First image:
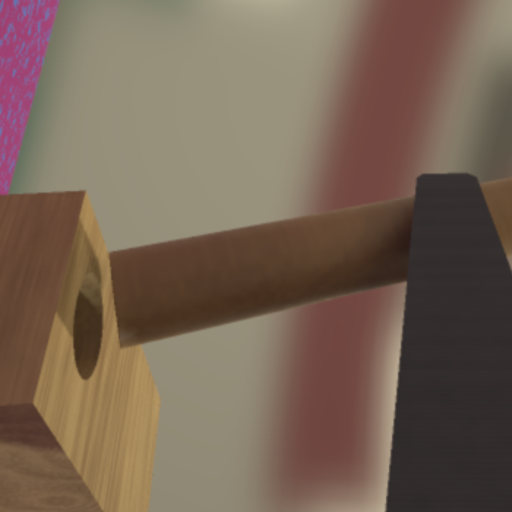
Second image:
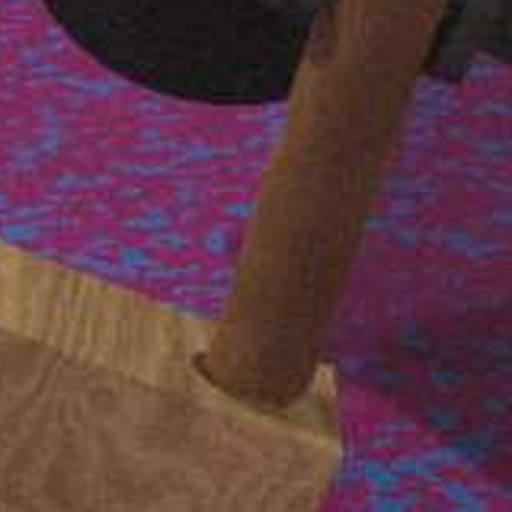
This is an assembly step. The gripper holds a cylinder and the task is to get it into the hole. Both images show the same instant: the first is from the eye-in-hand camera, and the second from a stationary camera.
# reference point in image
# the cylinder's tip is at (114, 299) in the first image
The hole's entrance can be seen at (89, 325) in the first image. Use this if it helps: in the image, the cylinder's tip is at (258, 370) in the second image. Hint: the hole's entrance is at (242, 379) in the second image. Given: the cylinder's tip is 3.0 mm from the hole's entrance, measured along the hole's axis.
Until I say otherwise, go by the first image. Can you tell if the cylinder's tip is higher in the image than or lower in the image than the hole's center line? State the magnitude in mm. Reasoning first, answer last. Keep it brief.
Tip at (114, 299), hole at (89, 325)
Gap along the axis ≈ 3.0 mm
Pushed straight in, it lands at (92, 301)
Its miss has a component of 23.7 px toward the top of the picture
Scale that way ≈ 7.78 px/mm
Offset = 23.7 / 7.78 = 3.0 mm
Answer: higher, 3.0 mm
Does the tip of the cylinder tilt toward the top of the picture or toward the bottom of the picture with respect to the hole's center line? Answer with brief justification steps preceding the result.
Tip at (114, 299)
50 mm back along its center line: (434, 232)
If it were straight, that would be at (473, 276)
The difference has a component of 50.1 px toward the top of the picture
At about 6.69 px/mm, that's 50.1 / 6.69 = 7.5 mm
Its tail end leans asin(7.5 / 50) = 9° that way, so its tip points toward the bottom of the picture
Answer: down
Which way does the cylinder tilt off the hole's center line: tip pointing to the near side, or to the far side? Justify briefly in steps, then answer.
If it were straight, the cylinder would be seen about 76° from end-on
It's seen about 91° from end-on
Its tail end leans 91 - 76 = 15° to the far side, so its tip points to the near side
Answer: near side
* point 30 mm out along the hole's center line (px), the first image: (314, 309)
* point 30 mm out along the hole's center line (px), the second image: (346, 158)
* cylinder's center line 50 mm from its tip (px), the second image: (379, 12)
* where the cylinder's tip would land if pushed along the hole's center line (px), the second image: (248, 391)
